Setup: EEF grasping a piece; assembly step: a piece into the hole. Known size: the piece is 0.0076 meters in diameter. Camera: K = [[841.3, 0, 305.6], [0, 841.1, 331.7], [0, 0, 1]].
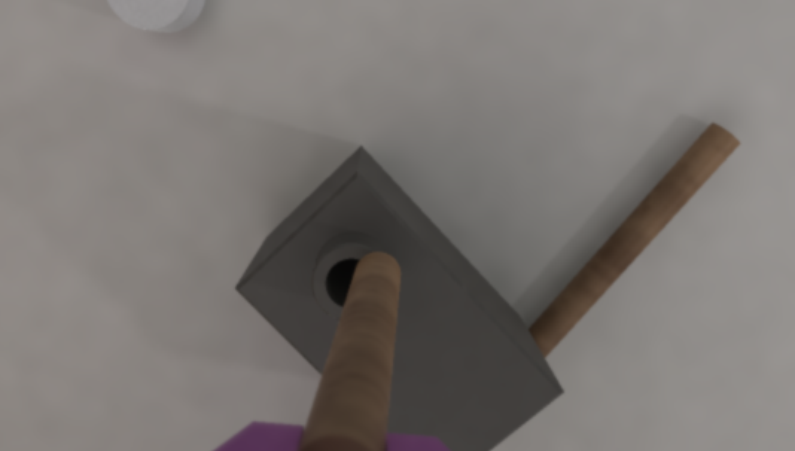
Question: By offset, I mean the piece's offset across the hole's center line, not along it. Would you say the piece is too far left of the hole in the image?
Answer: No
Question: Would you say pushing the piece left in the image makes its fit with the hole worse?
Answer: No
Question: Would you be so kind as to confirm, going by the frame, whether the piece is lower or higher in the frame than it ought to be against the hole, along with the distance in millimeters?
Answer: Higher, 2 mm
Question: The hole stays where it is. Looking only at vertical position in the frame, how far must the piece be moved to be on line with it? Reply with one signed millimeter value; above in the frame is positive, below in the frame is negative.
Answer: -2 mm
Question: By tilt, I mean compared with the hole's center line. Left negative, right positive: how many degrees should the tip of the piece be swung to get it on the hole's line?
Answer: -3°
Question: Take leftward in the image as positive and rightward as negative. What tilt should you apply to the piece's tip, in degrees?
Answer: 3°
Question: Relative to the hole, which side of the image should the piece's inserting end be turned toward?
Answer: Left
